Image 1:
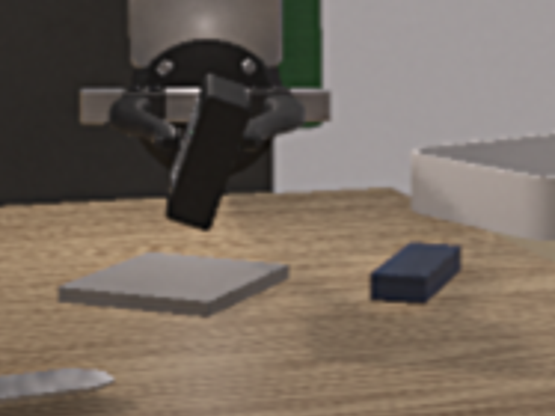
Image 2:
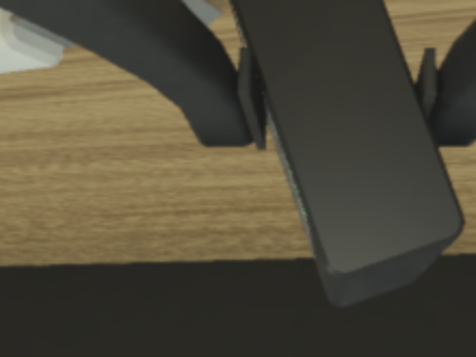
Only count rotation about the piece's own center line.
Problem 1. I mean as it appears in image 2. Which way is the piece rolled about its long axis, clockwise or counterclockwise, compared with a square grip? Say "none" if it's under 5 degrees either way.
Counterclockwise
